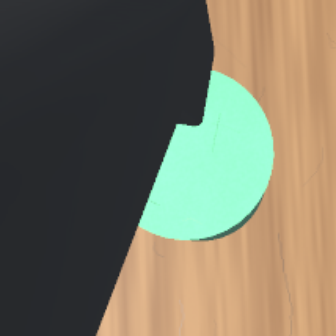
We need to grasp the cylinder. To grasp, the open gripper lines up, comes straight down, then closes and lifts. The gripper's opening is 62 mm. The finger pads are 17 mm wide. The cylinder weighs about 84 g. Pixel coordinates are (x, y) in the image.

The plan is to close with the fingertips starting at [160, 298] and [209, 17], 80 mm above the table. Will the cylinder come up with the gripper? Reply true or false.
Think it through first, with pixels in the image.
Way in: clear.
The fingers overlap it by 9 mm from their tips.
Width at the pads: 36 mm
Once gripped, the pads press on it head-on.
Weight: about 84 g
Center of mass: [195, 166], 1 mm horizontally from the middle of where it's gripped
The pads can hold that.
Answer: true
